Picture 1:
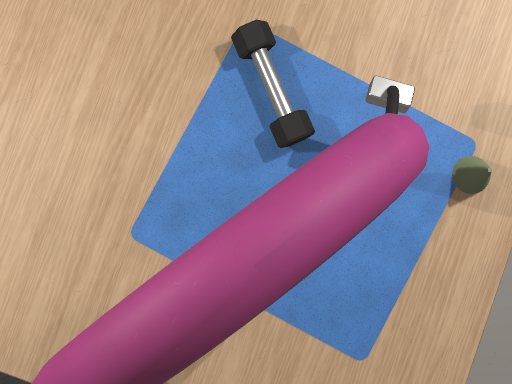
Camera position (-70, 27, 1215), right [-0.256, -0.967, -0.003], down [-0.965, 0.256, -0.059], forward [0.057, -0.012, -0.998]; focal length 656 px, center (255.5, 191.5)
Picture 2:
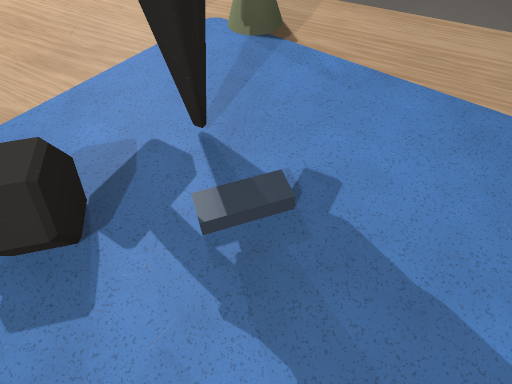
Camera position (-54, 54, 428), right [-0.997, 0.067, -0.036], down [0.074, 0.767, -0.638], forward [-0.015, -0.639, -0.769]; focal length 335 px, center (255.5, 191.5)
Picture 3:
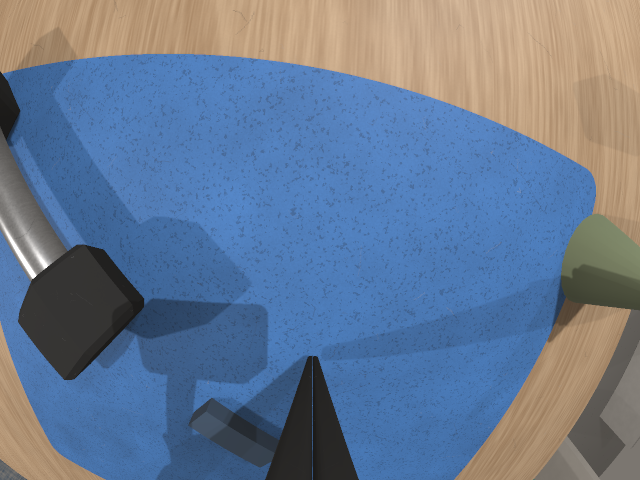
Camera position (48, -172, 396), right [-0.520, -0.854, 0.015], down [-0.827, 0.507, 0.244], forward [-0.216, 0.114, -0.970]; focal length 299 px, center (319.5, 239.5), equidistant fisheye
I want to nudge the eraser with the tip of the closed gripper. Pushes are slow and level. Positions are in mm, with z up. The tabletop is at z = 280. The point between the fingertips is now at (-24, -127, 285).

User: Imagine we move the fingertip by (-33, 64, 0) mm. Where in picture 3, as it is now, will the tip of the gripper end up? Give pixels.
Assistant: (249, 440)

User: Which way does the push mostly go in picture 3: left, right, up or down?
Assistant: down

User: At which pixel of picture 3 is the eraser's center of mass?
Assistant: (236, 435)

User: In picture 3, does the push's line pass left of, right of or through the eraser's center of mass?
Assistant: Right of it

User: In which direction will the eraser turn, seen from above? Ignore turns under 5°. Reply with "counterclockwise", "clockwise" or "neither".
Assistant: clockwise
